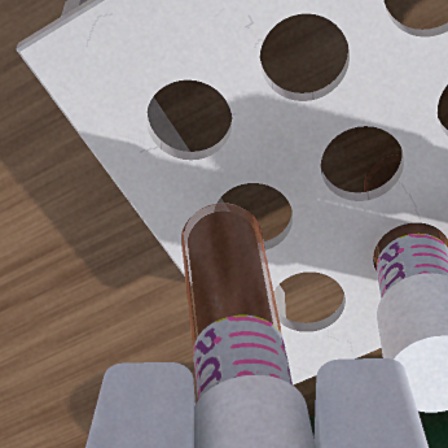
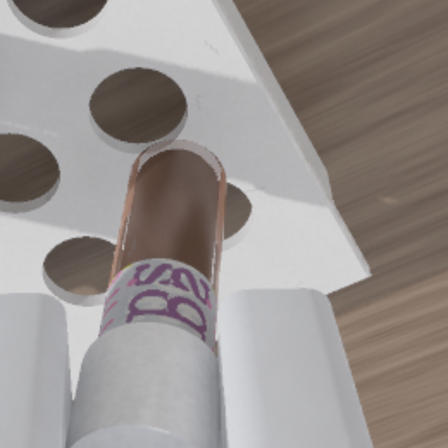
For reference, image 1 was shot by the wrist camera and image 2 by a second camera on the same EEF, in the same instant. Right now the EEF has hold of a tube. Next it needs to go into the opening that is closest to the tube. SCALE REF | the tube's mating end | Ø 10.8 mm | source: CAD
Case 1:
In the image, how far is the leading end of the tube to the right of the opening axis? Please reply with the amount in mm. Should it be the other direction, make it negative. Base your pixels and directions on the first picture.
-4.5
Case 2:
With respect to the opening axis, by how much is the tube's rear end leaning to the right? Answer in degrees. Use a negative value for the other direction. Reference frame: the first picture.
6
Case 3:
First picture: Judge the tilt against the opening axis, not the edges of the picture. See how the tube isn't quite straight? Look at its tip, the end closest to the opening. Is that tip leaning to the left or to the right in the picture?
Left
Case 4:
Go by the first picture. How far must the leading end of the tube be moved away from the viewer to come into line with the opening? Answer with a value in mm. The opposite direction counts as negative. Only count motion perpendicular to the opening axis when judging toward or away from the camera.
3.1
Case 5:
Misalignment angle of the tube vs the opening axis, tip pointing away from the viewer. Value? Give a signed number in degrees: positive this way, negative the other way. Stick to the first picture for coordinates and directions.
-3
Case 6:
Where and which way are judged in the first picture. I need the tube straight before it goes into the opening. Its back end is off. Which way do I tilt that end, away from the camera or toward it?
Toward the camera.
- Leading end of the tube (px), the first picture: [220, 233]
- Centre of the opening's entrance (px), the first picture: [253, 218]
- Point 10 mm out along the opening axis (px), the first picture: [253, 259]
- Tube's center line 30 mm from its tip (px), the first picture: [245, 390]
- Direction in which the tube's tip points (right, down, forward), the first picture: [-0.11, -0.72, 0.68]
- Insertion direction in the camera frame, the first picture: [-0.01, -0.69, 0.72]
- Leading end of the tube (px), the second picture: [178, 177]
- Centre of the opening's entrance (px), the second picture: [138, 111]
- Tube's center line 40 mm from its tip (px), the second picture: [145, 421]
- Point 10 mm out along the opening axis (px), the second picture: [138, 161]
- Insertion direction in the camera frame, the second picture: [-0.01, -0.68, 0.73]
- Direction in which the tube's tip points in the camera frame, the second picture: [0.09, -0.65, 0.76]
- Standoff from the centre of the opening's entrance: 8.6 mm
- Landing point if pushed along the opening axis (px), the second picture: [176, 135]
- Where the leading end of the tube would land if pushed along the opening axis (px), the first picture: [221, 199]
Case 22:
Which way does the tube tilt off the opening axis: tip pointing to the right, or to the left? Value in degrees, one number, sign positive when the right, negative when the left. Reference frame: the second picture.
6
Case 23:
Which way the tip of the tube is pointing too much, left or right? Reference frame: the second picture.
It points too much to the right.
